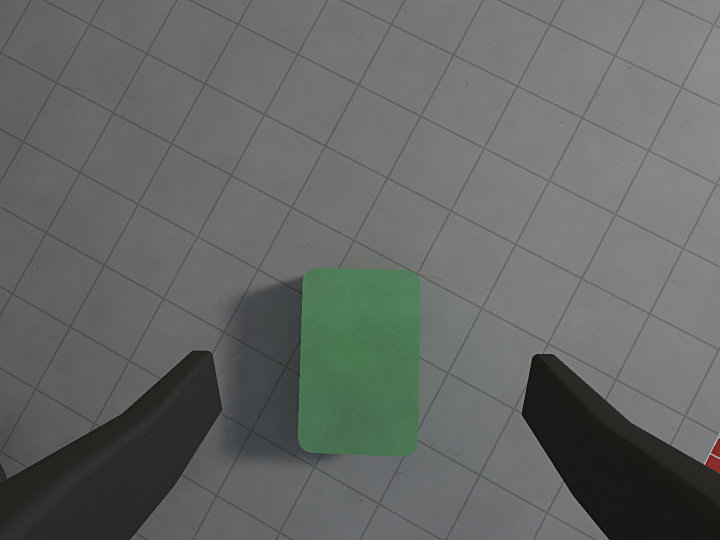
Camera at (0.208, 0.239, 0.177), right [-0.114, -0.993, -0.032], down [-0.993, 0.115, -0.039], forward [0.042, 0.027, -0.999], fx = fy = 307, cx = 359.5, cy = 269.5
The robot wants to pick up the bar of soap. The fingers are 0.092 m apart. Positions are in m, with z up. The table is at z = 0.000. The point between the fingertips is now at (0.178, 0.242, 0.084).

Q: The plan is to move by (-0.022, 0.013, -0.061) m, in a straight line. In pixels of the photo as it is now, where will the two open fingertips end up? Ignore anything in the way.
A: (257, 390) and (443, 393)

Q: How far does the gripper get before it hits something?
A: All the way
